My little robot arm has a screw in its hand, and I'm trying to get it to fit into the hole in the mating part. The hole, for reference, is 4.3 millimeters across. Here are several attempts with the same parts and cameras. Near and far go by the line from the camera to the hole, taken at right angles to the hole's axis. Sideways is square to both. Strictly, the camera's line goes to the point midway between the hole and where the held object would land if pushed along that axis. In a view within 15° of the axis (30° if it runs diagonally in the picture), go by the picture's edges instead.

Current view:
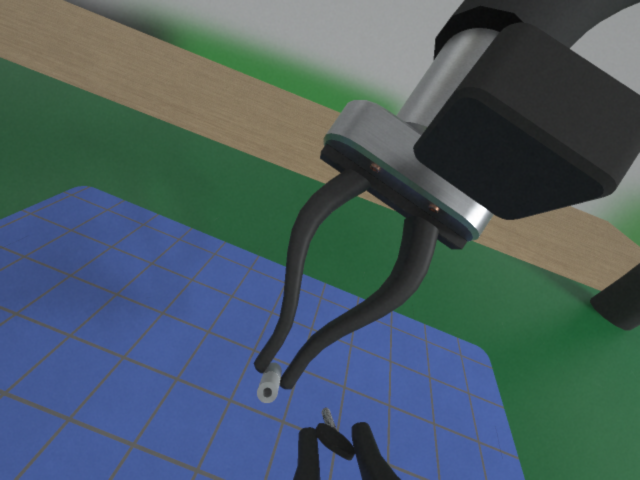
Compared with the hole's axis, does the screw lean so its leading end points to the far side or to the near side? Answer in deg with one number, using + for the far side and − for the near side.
1
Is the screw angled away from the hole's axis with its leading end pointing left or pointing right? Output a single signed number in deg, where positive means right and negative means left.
-5
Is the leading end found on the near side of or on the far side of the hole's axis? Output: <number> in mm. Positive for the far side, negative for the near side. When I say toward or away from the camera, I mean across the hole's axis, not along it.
7.5
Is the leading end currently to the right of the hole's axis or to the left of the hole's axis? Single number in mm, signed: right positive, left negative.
26.9

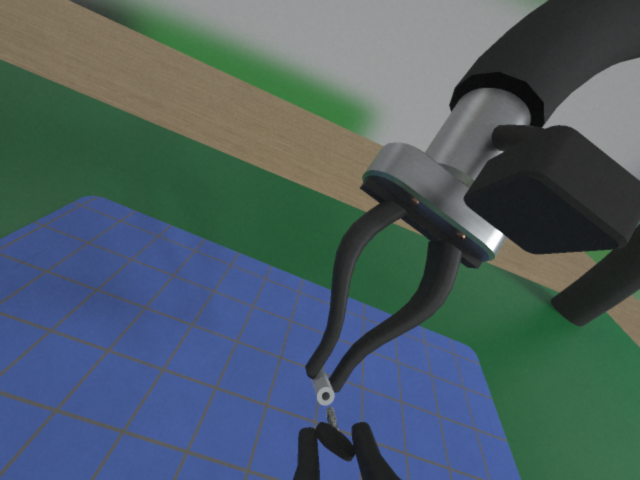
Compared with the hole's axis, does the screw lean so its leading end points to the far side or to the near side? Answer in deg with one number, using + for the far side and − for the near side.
2
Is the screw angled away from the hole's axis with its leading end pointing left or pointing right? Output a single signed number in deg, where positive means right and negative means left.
6
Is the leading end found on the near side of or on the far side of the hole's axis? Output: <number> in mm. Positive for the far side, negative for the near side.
-3.1
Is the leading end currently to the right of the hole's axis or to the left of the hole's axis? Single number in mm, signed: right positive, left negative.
-0.5

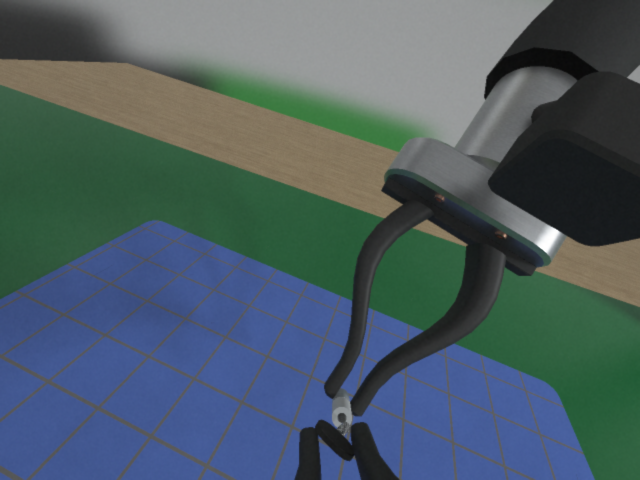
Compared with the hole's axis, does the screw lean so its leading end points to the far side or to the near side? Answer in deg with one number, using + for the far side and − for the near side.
14
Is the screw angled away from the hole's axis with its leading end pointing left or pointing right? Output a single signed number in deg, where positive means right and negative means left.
13
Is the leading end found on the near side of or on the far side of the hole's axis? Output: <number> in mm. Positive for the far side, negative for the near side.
1.6
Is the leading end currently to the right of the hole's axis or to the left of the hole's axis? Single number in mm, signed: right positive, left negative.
1.4

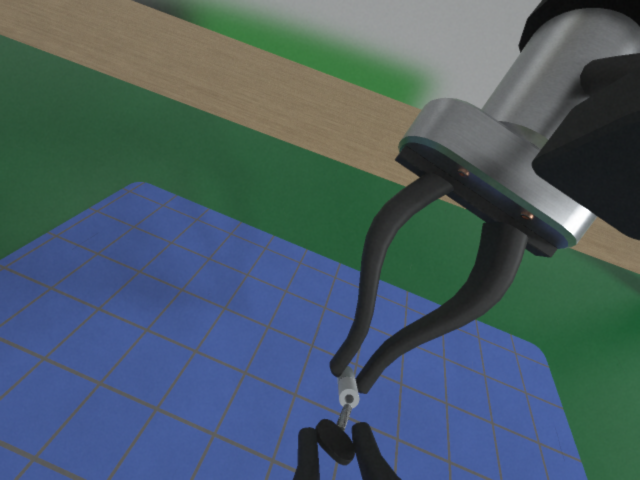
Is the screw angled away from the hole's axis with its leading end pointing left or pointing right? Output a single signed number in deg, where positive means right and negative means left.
19
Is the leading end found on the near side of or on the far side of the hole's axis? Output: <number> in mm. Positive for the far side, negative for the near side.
1.7
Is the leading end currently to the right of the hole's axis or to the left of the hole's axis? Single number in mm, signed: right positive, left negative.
-1.2

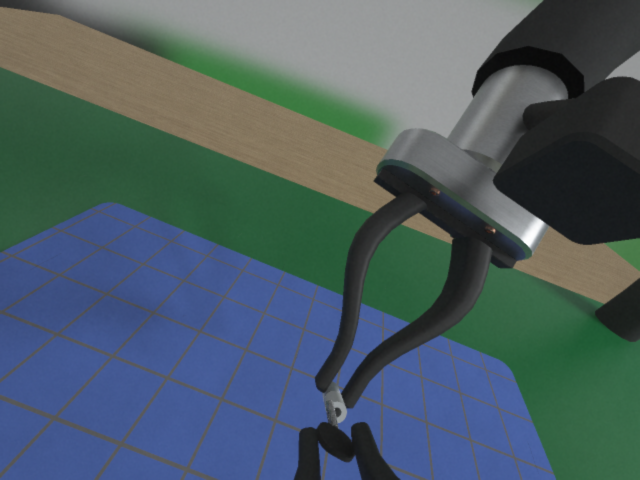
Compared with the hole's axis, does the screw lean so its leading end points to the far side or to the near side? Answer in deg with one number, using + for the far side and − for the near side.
-13
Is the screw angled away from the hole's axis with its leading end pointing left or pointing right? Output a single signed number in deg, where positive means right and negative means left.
4
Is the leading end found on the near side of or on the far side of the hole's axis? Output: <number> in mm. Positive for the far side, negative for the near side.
-5.6
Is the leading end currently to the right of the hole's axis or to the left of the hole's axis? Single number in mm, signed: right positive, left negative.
-2.1

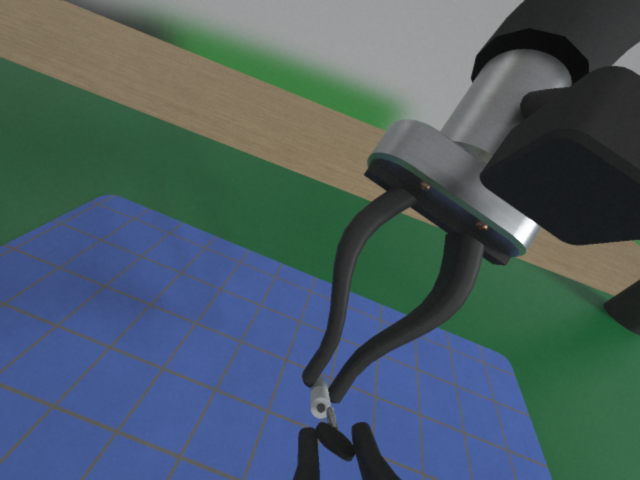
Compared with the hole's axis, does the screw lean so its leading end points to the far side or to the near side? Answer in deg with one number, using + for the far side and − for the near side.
0
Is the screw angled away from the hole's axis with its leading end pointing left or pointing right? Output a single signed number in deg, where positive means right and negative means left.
0
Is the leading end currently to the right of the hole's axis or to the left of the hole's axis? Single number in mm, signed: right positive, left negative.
4.0

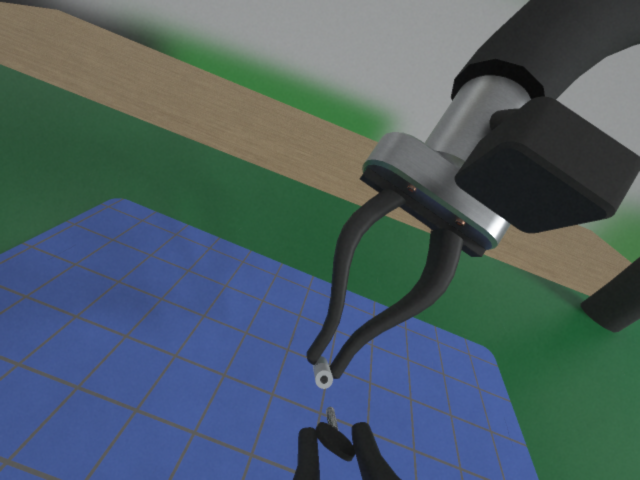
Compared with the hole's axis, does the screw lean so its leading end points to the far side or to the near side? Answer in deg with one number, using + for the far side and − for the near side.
-1
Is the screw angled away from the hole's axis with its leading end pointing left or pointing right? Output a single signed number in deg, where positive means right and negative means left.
2
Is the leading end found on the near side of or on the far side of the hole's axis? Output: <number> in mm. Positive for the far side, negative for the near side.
5.5

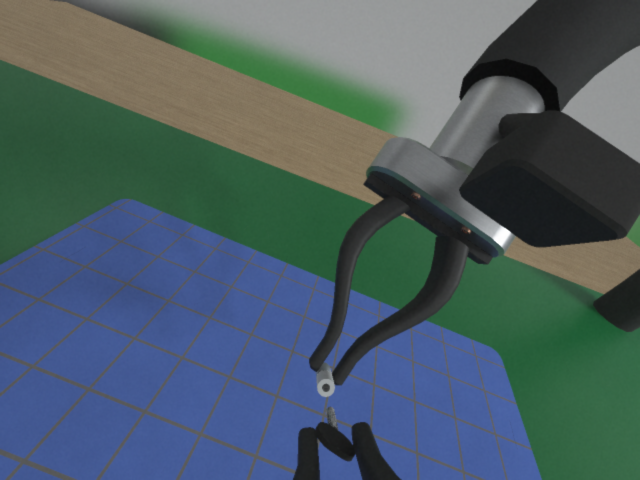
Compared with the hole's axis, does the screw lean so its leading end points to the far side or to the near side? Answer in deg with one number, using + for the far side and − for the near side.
0
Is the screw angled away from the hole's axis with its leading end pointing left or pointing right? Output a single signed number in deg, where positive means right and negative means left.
0
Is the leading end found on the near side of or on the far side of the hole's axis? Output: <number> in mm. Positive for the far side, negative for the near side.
0.0
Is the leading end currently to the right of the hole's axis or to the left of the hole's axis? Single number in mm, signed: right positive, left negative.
0.0
